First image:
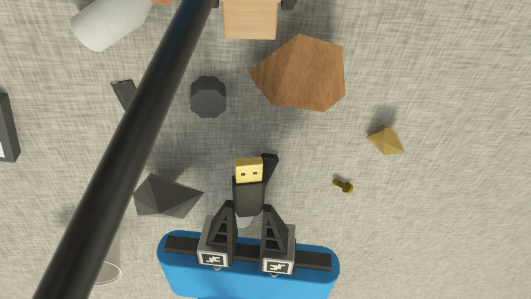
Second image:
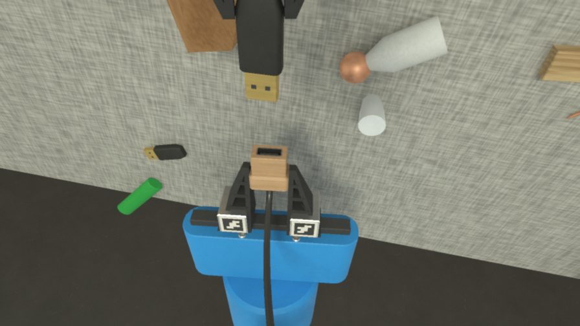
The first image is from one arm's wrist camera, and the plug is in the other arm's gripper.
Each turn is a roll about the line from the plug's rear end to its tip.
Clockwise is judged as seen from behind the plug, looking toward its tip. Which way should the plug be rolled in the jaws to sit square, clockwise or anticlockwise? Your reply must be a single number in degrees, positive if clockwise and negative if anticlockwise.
-15

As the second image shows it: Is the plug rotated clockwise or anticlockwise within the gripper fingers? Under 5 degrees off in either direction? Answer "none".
Clockwise

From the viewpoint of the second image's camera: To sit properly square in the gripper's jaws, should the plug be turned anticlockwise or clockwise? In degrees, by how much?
Anticlockwise, 15 degrees

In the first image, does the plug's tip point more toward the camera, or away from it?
Toward

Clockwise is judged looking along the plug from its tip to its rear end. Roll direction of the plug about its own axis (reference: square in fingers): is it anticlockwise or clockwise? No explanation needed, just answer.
Anticlockwise
